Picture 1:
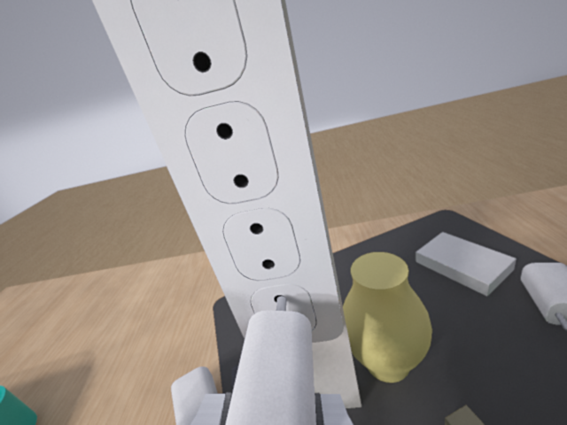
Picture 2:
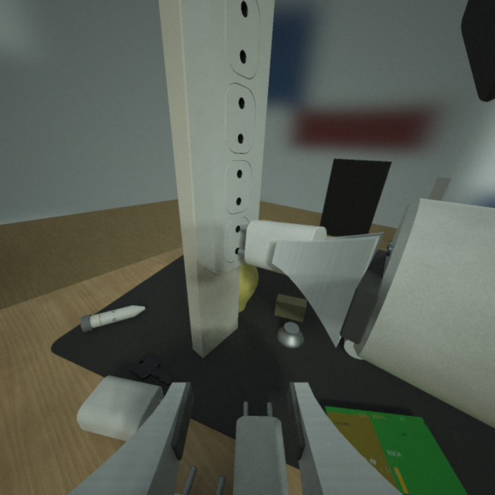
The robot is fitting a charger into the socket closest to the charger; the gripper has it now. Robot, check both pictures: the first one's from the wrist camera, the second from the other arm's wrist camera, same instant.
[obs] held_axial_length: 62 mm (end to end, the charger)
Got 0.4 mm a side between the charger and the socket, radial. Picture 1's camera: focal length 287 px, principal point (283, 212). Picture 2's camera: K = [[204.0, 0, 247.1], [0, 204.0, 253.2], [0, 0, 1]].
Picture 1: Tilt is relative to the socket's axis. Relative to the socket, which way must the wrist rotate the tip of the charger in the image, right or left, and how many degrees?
Left, 2 degrees
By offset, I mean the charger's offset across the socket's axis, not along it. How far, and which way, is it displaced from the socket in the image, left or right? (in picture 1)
1.0 mm left
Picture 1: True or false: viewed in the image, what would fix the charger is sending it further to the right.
True
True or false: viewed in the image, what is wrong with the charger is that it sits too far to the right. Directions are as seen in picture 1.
False
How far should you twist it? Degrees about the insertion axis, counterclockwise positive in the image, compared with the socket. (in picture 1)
+13
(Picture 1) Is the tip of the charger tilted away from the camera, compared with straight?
Yes
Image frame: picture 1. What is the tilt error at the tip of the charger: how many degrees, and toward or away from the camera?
7° away from the camera
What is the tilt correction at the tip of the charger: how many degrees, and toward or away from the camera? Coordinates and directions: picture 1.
7° toward the camera
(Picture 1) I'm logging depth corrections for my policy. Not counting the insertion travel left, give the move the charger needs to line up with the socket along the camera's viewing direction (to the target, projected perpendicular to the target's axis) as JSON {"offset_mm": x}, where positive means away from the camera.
{"offset_mm": 1.7}
